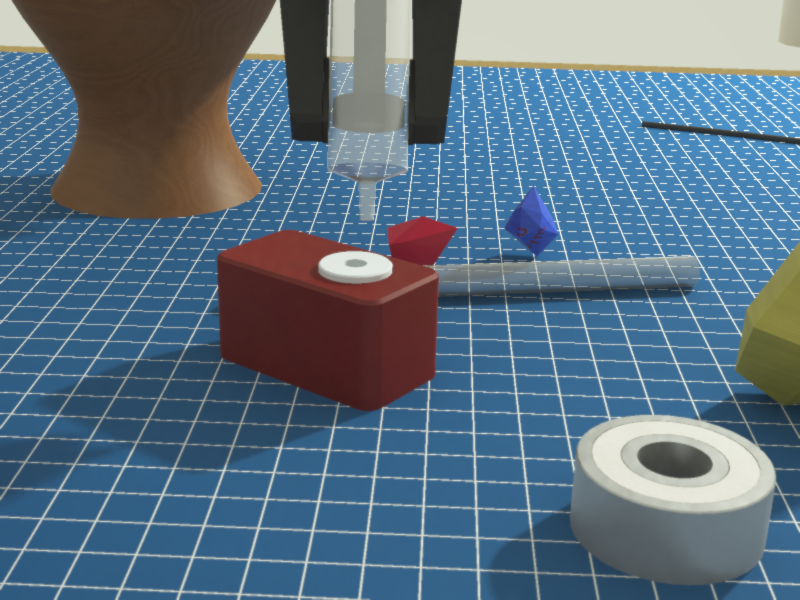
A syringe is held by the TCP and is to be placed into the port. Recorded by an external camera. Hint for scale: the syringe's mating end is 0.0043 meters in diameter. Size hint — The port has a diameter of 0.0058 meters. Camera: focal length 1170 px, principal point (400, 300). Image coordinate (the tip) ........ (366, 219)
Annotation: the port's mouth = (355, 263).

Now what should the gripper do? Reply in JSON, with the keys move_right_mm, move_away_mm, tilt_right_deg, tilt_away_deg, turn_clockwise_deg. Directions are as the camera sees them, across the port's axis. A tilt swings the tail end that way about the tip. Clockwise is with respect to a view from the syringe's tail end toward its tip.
{"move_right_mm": -2.6, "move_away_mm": -1.8, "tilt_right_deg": 0, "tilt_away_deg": -26, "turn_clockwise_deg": 0}

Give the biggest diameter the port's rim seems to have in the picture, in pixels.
24 px

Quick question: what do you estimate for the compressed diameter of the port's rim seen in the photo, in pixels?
8 px

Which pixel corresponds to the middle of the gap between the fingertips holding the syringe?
(368, 133)

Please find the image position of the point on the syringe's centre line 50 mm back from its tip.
(370, 16)

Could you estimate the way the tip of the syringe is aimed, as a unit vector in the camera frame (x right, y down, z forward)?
[-0.02, 1.00, -0.07]

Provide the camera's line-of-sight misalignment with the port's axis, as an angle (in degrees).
70°

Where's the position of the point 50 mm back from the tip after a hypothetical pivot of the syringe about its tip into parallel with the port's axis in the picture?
(369, 8)

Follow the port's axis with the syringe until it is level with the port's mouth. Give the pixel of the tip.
(366, 260)
